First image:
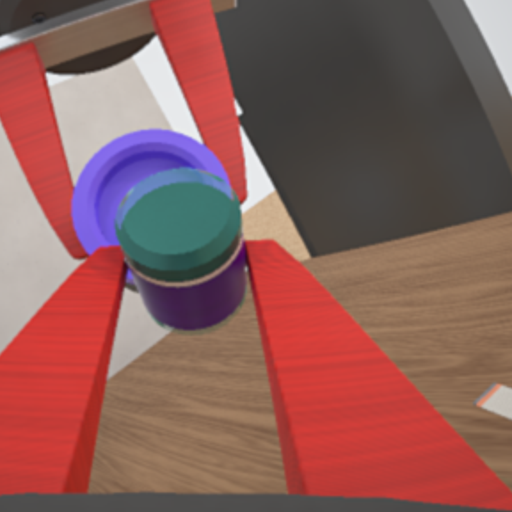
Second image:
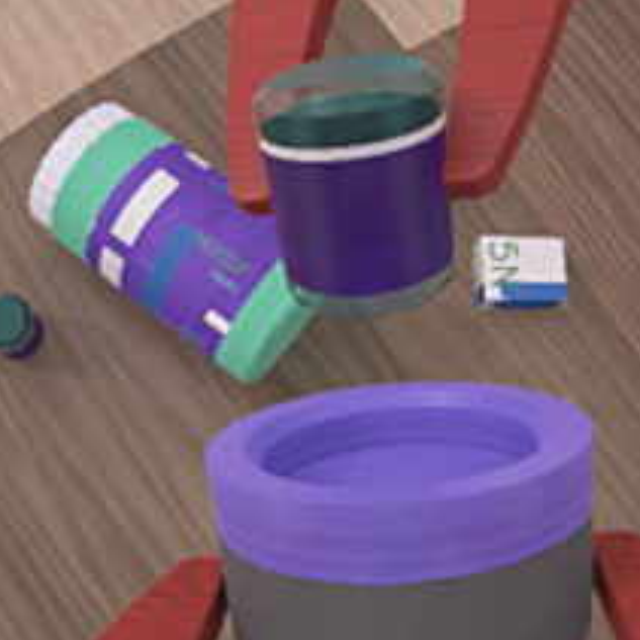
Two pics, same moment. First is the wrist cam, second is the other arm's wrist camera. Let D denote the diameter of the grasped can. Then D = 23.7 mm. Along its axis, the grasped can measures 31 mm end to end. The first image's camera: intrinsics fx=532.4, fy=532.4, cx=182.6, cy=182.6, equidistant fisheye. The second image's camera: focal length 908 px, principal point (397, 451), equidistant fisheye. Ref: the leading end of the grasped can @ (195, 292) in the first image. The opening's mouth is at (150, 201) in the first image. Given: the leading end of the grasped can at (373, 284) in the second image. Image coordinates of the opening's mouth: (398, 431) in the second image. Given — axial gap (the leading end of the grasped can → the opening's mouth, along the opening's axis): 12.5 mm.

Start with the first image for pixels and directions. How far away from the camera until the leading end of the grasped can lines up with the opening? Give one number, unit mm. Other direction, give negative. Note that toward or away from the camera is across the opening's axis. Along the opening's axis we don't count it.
29.3
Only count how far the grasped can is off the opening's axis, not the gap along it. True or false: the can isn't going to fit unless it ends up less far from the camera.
False
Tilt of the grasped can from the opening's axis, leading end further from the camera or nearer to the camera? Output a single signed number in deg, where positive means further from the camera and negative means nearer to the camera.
-20
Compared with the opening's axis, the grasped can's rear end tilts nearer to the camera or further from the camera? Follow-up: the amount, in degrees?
20° further
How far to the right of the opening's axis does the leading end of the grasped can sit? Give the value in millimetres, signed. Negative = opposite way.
3.7
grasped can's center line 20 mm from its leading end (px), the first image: (183, 242)
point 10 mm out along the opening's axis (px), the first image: (145, 187)
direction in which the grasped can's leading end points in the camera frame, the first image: [0.13, 0.65, 0.74]
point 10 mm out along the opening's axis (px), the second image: (392, 343)
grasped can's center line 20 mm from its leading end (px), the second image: (355, 150)
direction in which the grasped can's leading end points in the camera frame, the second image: [0.11, 0.78, 0.62]
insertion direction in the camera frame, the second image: [0.07, 0.94, 0.32]
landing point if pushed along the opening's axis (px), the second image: (380, 370)
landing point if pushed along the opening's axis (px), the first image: (197, 300)
